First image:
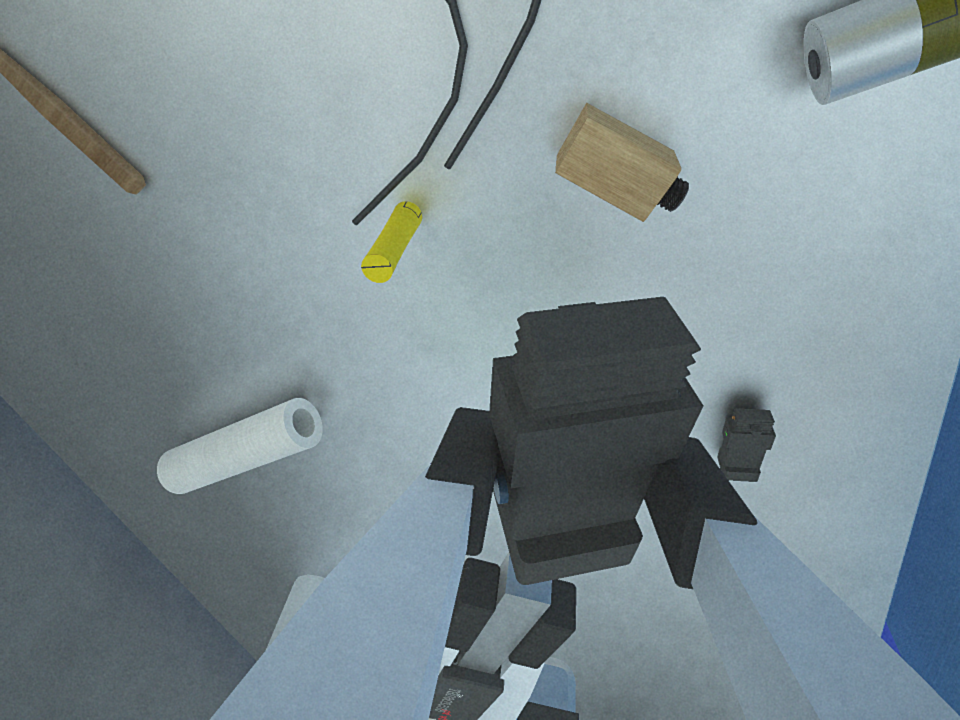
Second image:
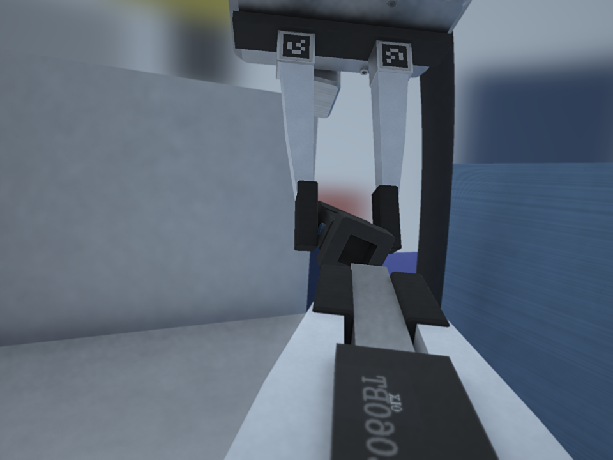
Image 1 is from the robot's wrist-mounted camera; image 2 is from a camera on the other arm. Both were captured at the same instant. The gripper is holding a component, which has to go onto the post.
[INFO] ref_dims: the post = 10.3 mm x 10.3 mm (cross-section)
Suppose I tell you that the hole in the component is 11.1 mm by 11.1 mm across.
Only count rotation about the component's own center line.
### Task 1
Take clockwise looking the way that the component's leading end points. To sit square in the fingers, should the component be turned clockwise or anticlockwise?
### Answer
Clockwise
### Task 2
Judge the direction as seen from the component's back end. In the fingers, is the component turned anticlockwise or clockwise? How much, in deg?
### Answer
Anticlockwise, 20°
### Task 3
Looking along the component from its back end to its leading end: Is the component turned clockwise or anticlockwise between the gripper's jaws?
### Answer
Anticlockwise
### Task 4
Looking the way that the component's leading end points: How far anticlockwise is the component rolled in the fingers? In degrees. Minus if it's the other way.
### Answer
+20
